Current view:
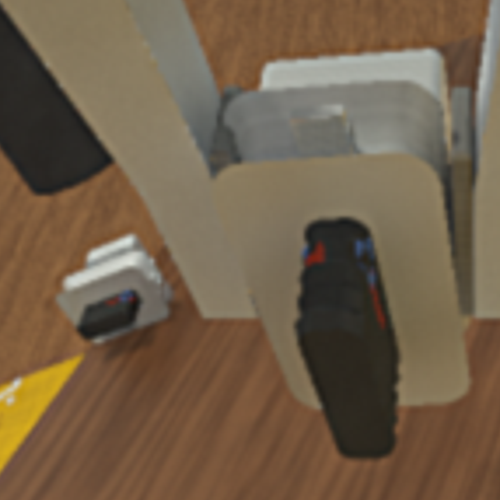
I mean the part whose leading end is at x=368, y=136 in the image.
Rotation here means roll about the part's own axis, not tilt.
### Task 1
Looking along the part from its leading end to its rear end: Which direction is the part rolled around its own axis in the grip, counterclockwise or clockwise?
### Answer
Clockwise
